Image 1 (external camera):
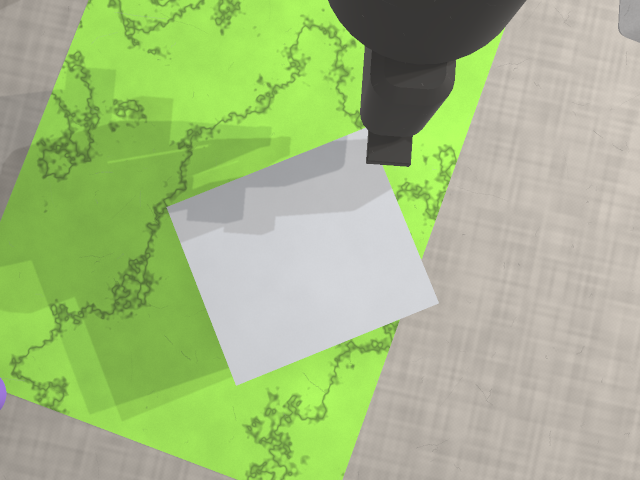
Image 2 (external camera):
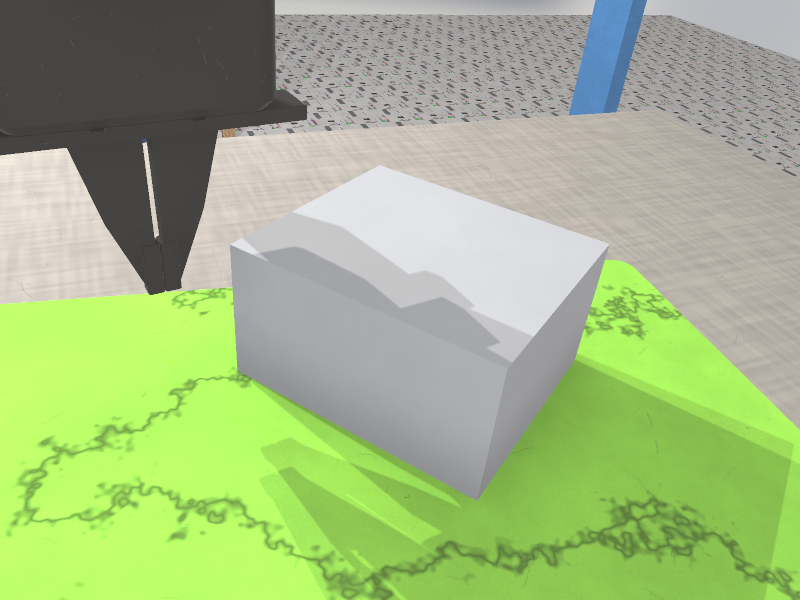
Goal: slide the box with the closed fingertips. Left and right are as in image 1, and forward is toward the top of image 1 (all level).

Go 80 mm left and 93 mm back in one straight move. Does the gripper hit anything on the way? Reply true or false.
true
